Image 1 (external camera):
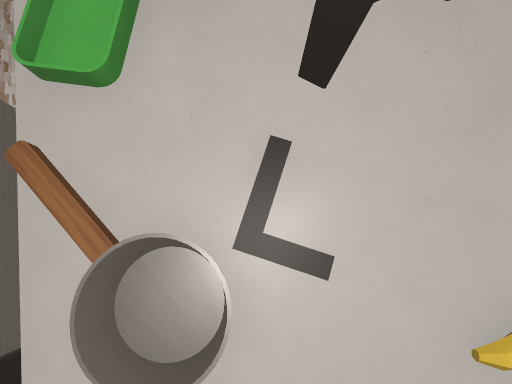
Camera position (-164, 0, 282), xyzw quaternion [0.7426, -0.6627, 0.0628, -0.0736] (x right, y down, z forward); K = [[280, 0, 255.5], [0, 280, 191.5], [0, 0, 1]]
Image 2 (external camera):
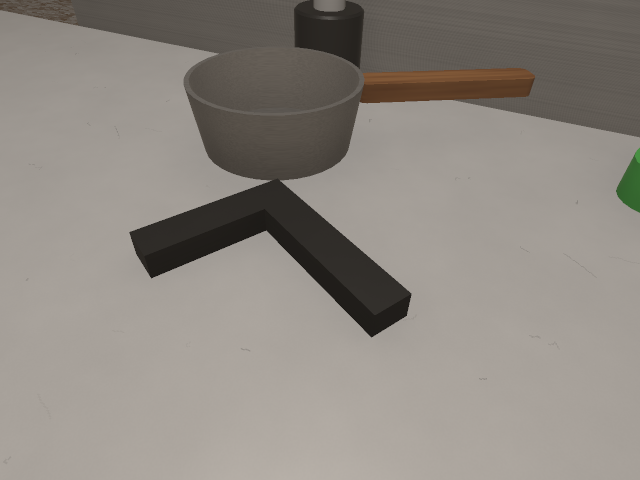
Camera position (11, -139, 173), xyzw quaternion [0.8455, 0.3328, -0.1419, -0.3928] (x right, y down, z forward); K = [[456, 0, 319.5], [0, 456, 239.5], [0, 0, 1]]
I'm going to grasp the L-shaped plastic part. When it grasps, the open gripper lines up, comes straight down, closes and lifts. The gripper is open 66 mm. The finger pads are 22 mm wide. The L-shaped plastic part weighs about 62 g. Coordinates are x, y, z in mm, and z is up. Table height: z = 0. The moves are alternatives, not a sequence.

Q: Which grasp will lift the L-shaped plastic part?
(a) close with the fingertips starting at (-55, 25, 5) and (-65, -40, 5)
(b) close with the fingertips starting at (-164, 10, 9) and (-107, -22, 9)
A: (a)

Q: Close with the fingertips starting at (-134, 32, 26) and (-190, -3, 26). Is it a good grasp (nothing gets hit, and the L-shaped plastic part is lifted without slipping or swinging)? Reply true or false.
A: false

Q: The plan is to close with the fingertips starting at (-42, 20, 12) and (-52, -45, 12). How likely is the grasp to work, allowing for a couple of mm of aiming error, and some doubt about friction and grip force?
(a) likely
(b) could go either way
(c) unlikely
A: b
